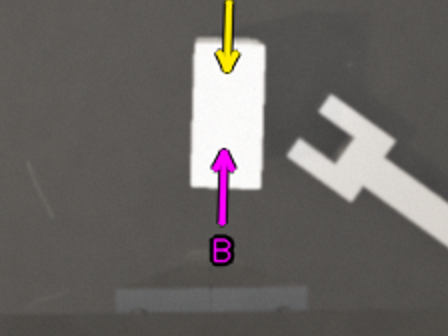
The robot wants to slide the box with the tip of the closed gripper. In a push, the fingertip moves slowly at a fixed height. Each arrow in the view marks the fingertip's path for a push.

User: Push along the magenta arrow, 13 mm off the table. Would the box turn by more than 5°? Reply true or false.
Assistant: false
